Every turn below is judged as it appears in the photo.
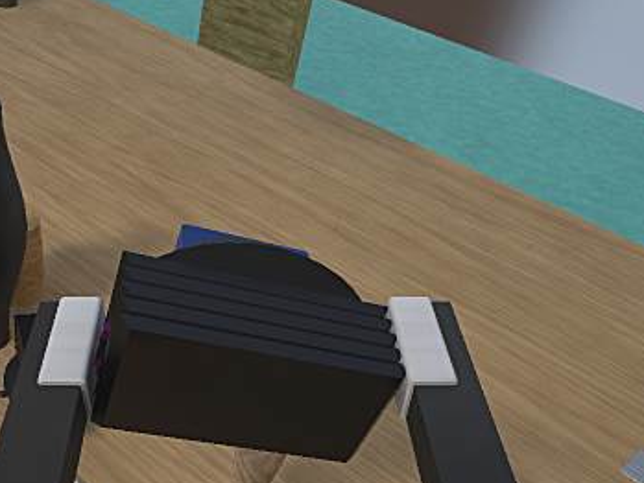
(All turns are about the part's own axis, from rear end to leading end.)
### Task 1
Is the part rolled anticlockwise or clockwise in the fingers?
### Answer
Clockwise
